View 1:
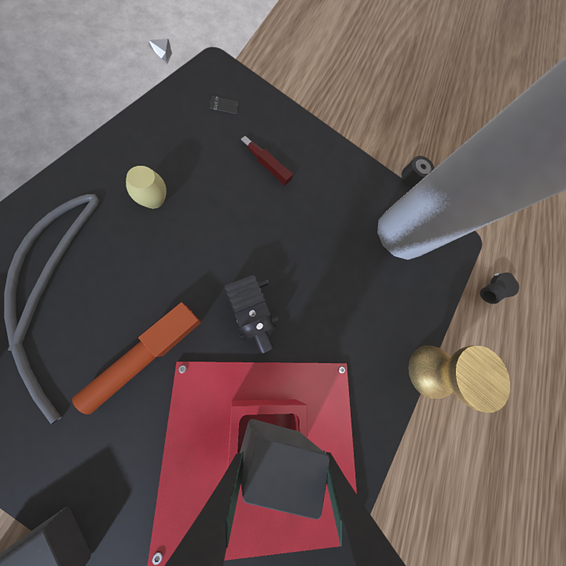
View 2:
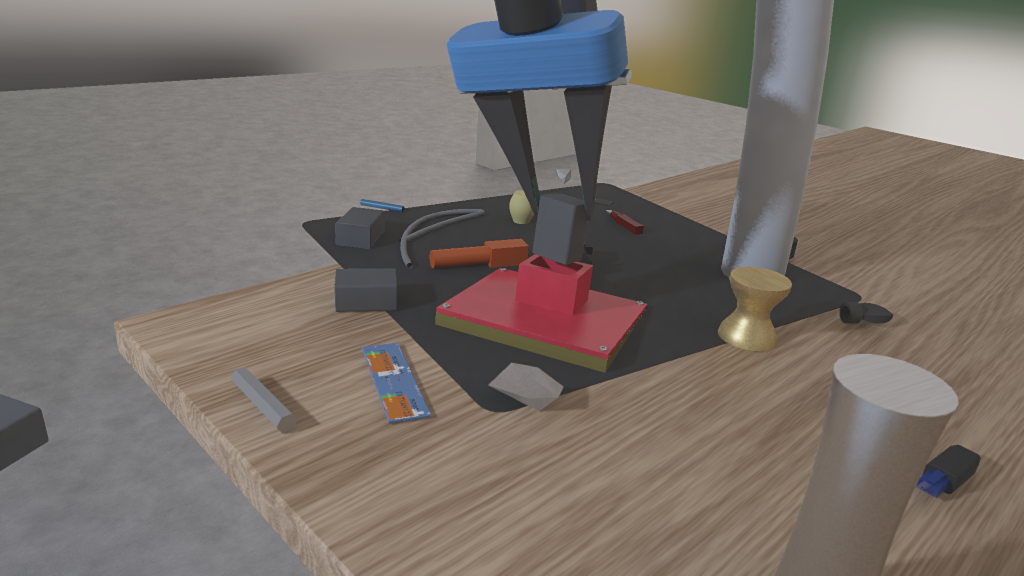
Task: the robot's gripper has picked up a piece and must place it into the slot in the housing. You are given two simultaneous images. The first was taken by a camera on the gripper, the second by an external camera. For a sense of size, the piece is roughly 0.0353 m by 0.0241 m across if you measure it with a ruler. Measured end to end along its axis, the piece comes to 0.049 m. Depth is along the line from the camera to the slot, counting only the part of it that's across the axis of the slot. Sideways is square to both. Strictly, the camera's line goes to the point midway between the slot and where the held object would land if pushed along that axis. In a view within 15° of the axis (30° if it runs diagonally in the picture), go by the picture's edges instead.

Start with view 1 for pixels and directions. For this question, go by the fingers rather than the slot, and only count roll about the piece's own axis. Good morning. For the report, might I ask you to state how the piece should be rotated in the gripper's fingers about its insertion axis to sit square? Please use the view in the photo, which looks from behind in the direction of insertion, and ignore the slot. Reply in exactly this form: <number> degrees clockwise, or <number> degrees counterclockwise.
15 degrees counterclockwise
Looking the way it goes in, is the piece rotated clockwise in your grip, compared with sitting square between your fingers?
Yes
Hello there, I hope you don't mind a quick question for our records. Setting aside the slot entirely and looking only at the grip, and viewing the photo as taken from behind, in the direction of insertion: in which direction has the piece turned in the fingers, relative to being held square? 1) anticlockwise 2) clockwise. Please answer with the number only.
2
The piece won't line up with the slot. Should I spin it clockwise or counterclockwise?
Spin it 15° counterclockwise.
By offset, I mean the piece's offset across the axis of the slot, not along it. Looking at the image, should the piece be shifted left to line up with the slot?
No
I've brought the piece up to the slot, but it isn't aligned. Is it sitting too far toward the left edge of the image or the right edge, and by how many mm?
The left edge, 1 mm
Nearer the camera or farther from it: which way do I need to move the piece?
Nearer the camera.
